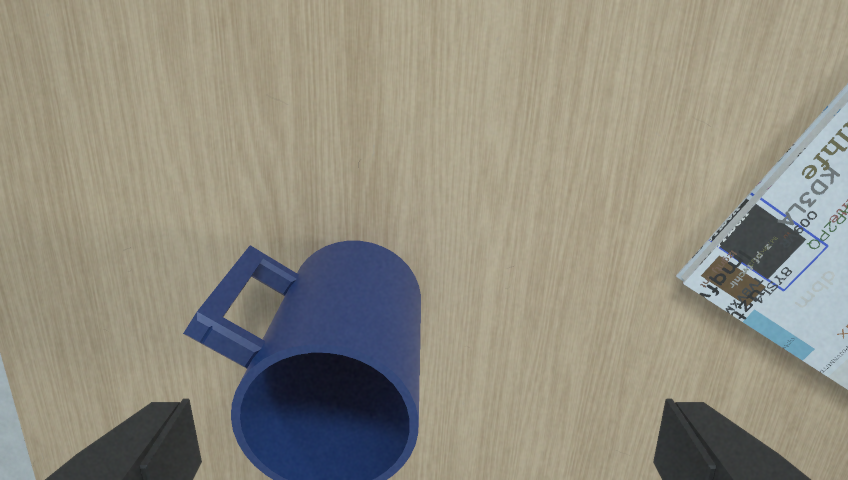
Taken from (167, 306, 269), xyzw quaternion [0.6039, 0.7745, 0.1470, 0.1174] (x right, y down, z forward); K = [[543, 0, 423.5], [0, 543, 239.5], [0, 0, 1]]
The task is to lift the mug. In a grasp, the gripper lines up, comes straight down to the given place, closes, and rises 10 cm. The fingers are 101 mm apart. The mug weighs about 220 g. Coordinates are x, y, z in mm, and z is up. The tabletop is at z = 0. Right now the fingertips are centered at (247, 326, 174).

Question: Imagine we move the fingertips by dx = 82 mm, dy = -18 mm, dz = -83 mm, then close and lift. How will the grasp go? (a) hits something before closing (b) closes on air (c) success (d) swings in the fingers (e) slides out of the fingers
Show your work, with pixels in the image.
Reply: Open fingertips: (214, 434) and (459, 434)
Their height above the table: 91 mm
Way in: clear.
The fingers overlap it by 10 mm from their tips.
Width at the pads: 69 mm
Once gripped, the pads press on it about 10° from head-on.
Weight: about 220 g
Center of mass: (334, 337), 20 mm horizontally from the middle of where it's gripped
The pads can hold that.
Answer: c

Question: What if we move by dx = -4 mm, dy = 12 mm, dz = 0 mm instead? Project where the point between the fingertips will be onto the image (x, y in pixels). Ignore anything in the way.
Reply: (485, 428)

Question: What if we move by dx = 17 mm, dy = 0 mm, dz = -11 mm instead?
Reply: (410, 452)

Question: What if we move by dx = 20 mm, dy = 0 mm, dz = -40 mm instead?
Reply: (411, 390)

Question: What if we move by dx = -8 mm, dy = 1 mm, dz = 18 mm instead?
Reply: (442, 466)
